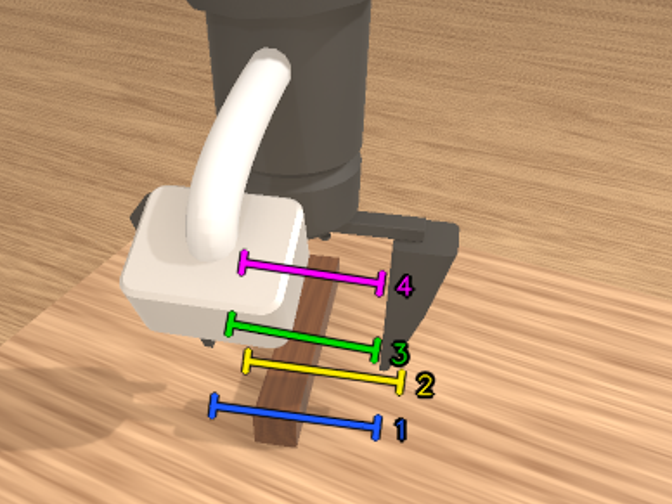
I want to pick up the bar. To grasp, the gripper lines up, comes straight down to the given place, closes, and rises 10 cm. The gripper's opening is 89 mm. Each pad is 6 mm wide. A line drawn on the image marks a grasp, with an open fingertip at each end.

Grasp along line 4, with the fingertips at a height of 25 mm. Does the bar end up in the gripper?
No.
